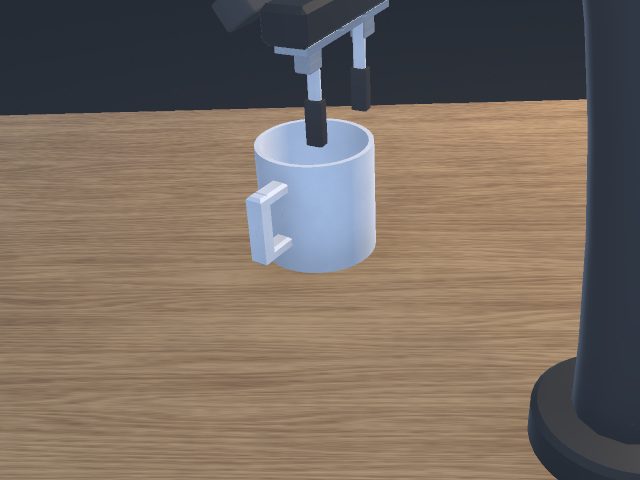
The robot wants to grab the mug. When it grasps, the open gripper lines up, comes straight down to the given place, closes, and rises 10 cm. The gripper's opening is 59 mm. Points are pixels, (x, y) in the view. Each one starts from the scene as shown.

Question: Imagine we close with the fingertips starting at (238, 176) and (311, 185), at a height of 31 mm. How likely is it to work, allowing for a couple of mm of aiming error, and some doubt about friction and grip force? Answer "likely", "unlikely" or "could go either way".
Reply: could go either way

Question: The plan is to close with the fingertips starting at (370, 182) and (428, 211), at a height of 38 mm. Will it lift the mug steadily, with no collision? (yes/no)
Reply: no

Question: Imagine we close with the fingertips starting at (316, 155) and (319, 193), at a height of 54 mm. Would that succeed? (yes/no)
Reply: no
